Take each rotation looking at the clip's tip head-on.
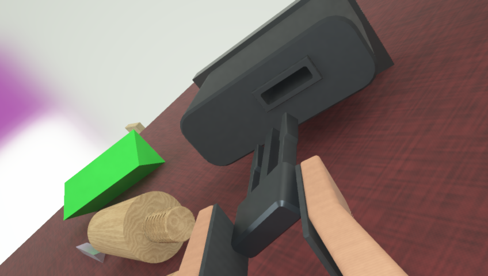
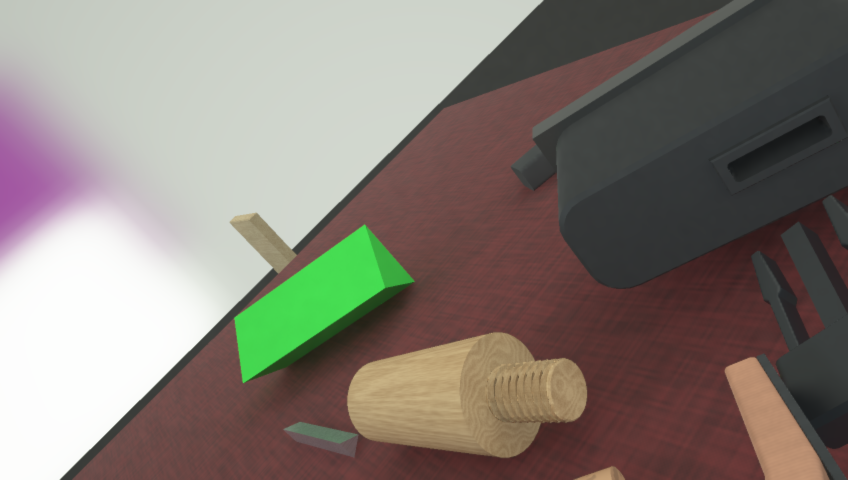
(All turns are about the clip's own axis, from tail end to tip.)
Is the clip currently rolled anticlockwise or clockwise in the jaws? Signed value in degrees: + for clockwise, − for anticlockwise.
26

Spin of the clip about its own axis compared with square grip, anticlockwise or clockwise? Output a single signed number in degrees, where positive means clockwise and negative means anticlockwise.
26

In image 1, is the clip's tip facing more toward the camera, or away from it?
Away
